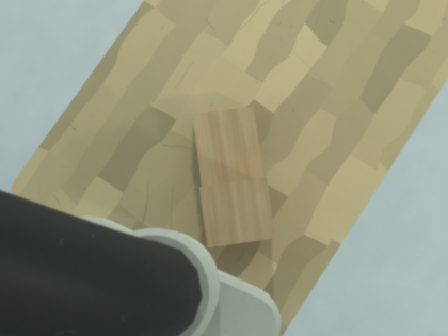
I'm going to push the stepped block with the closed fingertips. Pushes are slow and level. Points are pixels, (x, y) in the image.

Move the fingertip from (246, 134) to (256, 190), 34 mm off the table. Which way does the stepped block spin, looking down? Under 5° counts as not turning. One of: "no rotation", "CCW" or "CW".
CW
